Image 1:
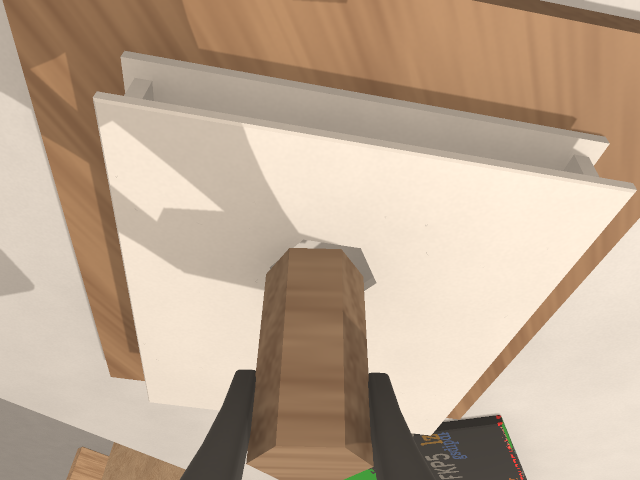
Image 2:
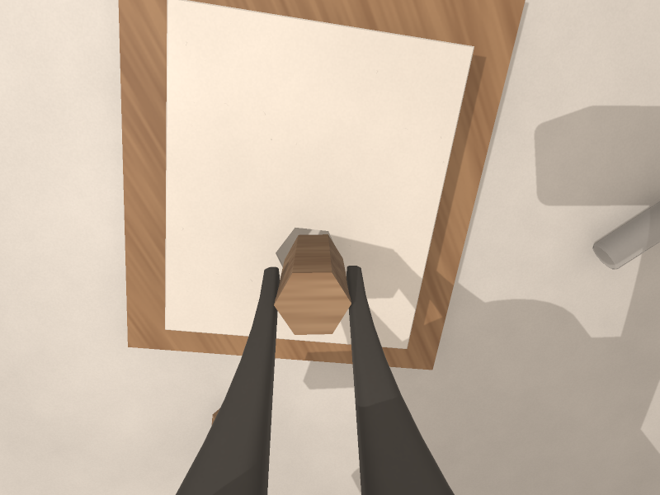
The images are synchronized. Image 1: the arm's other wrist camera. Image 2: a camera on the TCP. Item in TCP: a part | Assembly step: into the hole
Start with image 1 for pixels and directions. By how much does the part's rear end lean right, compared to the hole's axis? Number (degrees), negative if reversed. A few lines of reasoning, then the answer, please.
Tip at (314, 275)
30 mm back along its center line: (311, 422)
If it were straight, that would be at (304, 419)
The difference has a component of 6.6 px right
At about 6.15 px/mm, that's 6.6 / 6.15 = 1.1 mm
Its rear end leans asin(1.1 / 30) = 2° that way, so its tip points left
Answer: +2
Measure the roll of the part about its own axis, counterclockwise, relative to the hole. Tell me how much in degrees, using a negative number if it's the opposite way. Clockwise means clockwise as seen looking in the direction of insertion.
+8
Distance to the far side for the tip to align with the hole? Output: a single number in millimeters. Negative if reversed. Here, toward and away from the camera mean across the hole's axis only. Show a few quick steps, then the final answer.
Image 1: tip at (314, 275), hole at (323, 275)
Image 2: tip at (313, 259), hole at (308, 256)
Let g be the gap along the axis, d the offset away from image 1's camera, and s the offset to the right in image 1
s ≈ -1.8 mm
In image 1 it looks 0.1 mm out along the axis: 0.77 g + 0.63 d + 0.01 s = 0.1
In image 2 it looks 1.0 mm out along the axis: 0.35 g - 0.93 d - 0.03 s = 1.0
Solving: g = 0.8 mm, d = -0.7 mm
Answer: +0.7
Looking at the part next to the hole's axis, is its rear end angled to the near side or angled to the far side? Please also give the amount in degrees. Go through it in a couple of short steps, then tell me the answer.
Tip at (314, 275)
30 mm back along its center line: (311, 422)
If it were straight, that would be at (304, 419)
The difference has a component of 3.8 px to the far side
At about 2.6 px/mm, that's 3.8 / 2.6 = 1.5 mm
Its rear end leans asin(1.5 / 30) = 3° that way, so its tip points to the near side
Answer: 3° to the far side
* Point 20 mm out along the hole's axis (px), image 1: (318, 362)
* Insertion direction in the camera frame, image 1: [0.05, -0.73, 0.69]
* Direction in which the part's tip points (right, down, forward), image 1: [0.01, -0.76, 0.65]
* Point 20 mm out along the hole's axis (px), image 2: (309, 280)
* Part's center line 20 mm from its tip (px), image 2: (313, 280)
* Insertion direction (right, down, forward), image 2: [-0.07, -0.33, 0.94]
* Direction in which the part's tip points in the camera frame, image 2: [-0.03, -0.29, 0.96]
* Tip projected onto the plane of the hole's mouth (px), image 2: (313, 258)
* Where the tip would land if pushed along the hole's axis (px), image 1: (315, 272)
